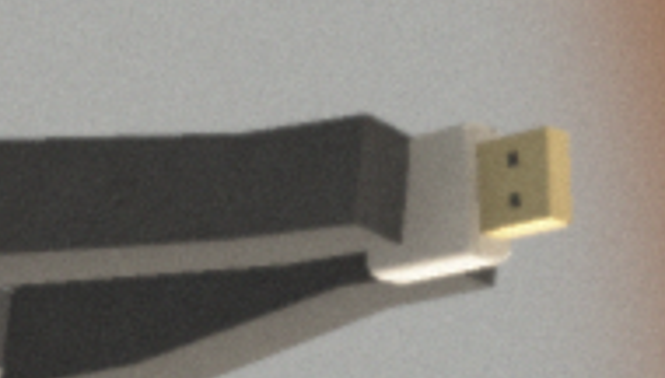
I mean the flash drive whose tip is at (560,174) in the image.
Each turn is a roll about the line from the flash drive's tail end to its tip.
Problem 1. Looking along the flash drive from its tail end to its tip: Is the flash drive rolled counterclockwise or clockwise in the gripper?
clockwise
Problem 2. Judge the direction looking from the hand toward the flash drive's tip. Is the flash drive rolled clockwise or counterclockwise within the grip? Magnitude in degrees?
clockwise, 9°
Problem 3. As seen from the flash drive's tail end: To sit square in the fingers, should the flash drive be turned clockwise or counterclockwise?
counterclockwise
